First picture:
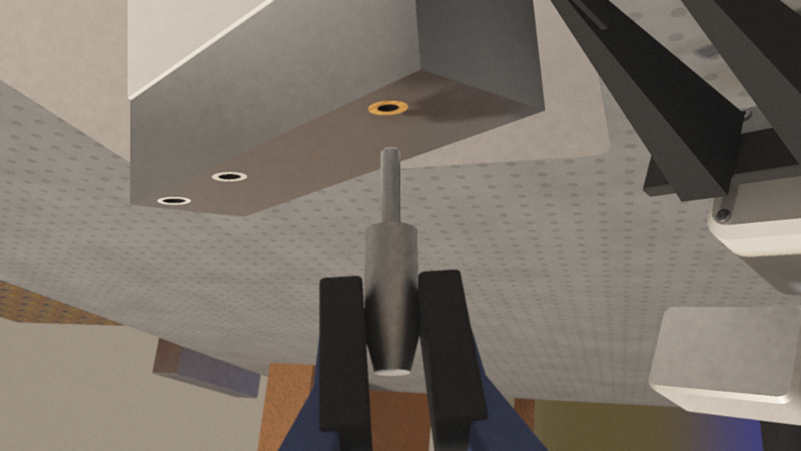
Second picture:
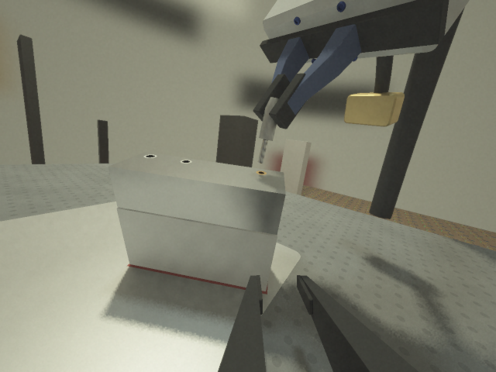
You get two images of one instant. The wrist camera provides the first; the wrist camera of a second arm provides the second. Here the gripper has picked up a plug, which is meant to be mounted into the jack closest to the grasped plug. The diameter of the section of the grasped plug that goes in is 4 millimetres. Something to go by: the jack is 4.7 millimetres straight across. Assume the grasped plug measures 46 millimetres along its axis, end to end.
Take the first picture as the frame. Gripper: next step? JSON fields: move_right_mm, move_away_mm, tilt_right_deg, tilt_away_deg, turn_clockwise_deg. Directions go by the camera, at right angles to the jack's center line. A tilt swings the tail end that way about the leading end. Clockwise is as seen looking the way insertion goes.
{"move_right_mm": 0.1, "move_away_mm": -2.4, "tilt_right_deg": 3, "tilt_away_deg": 10, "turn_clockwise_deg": 0}
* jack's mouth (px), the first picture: (388, 107)
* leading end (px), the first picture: (390, 149)
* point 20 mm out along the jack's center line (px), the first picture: (394, 202)
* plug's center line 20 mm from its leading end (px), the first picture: (391, 240)
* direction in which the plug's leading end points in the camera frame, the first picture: [-0.01, -0.94, 0.35]
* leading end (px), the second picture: (260, 163)
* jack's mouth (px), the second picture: (261, 172)
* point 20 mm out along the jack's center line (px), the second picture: (264, 147)
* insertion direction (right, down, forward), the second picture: [-0.10, 0.90, 0.42]
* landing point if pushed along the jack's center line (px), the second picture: (258, 173)
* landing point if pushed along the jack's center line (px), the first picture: (387, 111)
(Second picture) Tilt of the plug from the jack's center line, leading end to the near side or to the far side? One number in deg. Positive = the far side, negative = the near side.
-9
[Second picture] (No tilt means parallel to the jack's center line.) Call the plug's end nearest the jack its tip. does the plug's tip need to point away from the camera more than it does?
yes
